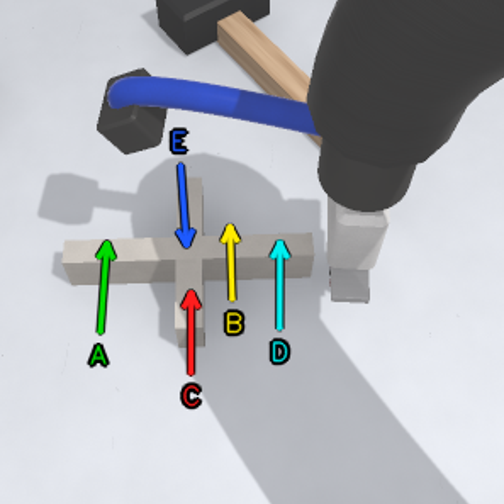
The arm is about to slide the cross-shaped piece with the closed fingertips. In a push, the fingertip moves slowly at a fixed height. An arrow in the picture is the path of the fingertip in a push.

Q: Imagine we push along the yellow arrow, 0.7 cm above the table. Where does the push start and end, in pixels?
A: From (232, 298) to (229, 227)

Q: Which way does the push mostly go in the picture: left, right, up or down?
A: up

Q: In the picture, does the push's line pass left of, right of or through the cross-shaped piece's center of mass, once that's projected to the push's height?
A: Right of it

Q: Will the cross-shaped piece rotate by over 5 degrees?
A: Yes
